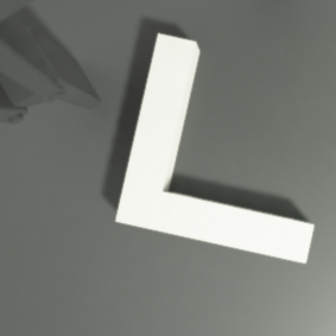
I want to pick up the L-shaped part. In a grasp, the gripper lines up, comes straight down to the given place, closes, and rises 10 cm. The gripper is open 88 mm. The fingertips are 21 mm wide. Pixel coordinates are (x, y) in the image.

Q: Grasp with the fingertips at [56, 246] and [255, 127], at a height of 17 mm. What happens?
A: A finger catches its edge, and pushes it aside.
